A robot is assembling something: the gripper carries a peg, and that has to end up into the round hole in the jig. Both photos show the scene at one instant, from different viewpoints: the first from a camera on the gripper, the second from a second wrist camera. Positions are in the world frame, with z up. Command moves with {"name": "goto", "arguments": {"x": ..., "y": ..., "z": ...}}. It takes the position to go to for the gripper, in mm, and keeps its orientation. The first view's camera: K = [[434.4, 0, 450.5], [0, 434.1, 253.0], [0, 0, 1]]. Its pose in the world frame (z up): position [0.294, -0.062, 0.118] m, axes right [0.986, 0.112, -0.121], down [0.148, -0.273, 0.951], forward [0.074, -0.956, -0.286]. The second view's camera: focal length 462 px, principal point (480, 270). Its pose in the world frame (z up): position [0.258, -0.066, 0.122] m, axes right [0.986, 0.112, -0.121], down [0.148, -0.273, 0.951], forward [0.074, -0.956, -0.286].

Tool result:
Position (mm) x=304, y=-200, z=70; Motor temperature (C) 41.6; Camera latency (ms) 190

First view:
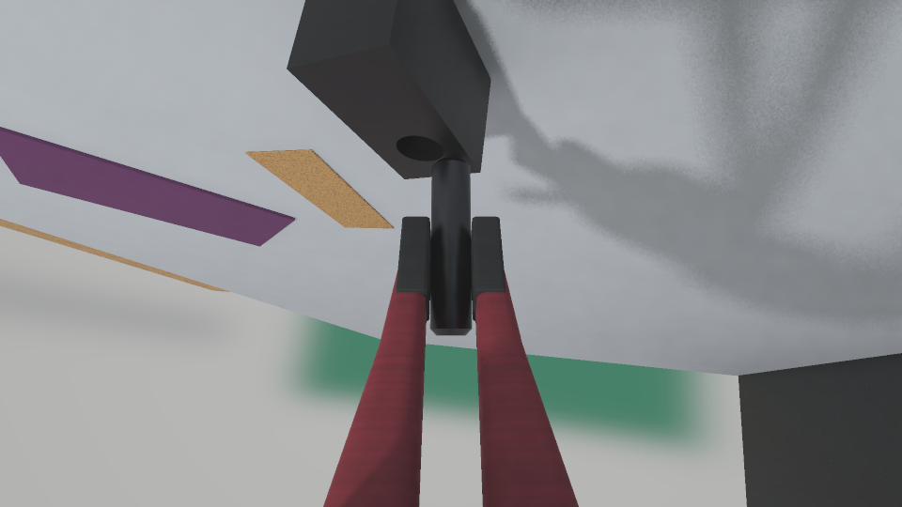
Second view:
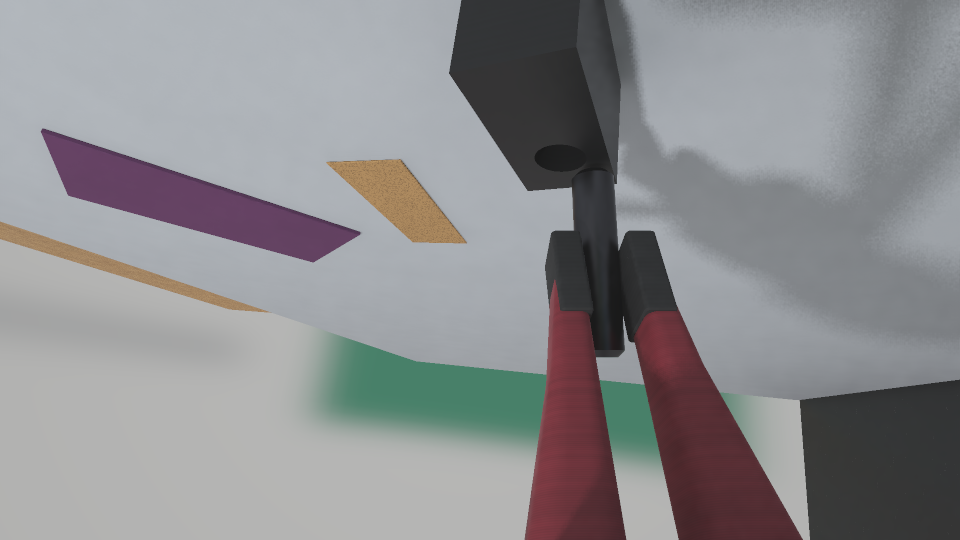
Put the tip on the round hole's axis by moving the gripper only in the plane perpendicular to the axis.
{"name": "goto", "arguments": {"x": 293, "y": -199, "z": 70}}

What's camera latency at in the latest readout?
190 ms
